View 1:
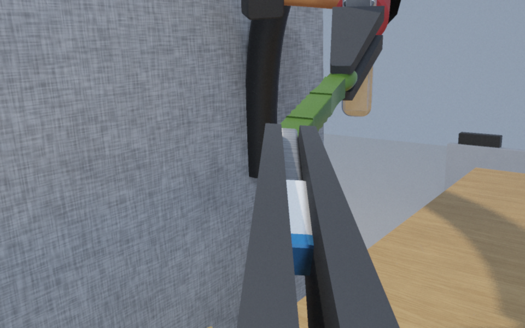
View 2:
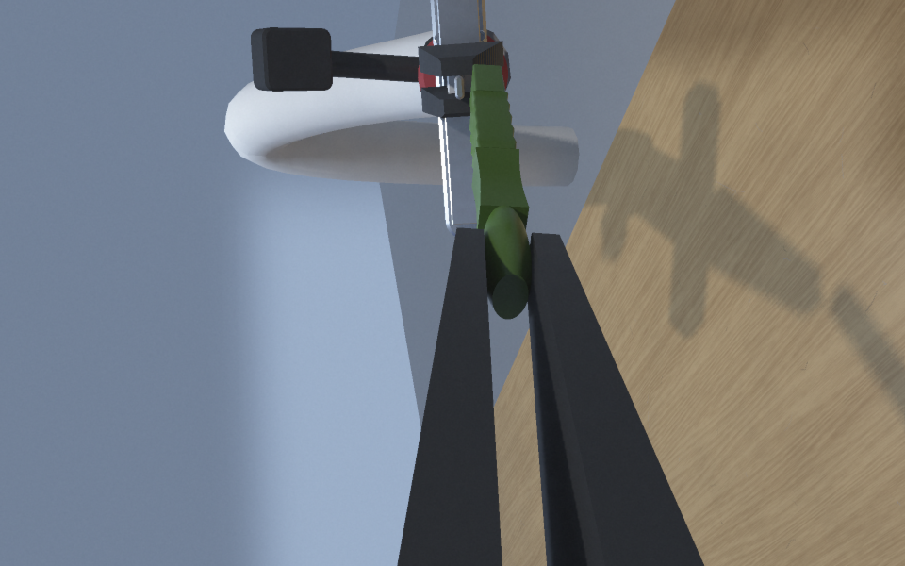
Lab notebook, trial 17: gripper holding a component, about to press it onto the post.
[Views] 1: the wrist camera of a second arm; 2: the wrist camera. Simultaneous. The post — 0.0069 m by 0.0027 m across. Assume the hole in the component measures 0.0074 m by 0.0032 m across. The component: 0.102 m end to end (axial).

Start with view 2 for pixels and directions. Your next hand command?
Swing the component's rear end 2° left and 22° up in the image, pivoting on its leading end. Roll it 8° counterclockwise, as seen from its rear end. Move the component 7.7 mm left and 1.0 mm down in the image. Then slide it straight on.
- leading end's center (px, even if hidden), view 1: (285, 144)
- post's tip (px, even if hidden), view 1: (288, 130)
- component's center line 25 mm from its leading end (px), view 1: (304, 122)
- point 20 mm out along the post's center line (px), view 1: (286, 110)
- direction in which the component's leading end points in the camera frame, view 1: [-0.38, 0.43, -0.82]
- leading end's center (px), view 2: (485, 84)
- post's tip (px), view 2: (459, 87)
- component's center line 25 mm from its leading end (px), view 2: (489, 122)
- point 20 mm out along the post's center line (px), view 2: (458, 90)
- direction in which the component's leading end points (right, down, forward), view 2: [-0.02, -0.61, 0.79]
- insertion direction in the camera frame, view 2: [0.02, -0.27, 0.96]
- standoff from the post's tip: 3.6 mm
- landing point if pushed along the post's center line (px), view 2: (485, 84)
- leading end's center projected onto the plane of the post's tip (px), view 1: (285, 148)
